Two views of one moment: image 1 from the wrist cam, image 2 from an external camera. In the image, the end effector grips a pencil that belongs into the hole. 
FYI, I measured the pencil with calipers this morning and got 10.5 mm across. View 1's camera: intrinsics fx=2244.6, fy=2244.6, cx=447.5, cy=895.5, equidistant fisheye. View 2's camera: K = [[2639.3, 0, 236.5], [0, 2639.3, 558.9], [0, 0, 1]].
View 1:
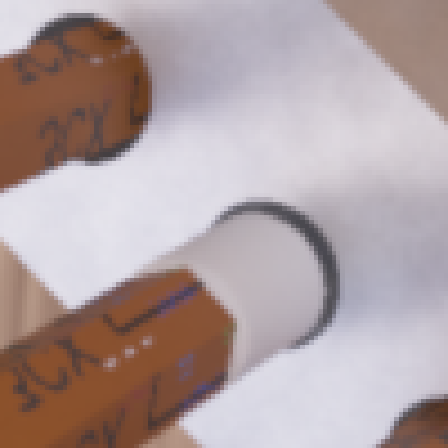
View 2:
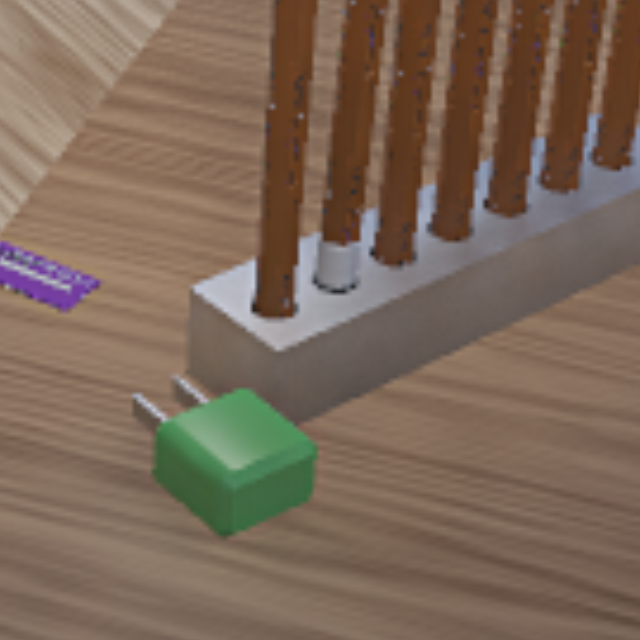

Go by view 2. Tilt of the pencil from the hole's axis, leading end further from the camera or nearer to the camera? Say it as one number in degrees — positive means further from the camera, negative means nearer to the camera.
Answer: 1
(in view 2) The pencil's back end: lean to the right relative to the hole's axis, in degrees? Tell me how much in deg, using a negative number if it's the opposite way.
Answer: 1
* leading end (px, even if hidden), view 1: [266, 277]
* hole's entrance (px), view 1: [268, 276]
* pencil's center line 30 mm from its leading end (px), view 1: [45, 415]
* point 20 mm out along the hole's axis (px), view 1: [130, 356]
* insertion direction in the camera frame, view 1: [0.39, -0.49, 0.78]
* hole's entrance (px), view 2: [334, 280]
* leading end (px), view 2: [334, 279]
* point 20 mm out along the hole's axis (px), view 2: [340, 213]
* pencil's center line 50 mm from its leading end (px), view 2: [354, 108]
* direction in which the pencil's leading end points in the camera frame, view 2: [-0.07, 0.76, 0.65]
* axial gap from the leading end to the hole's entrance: 0 mm
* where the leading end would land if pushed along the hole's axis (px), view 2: [334, 280]
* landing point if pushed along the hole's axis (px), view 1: [268, 276]
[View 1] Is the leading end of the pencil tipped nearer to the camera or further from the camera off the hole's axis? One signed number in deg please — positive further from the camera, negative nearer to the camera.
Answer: -1
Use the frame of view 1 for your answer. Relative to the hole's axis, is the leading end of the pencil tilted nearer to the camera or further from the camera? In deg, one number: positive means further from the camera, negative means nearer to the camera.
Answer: -1
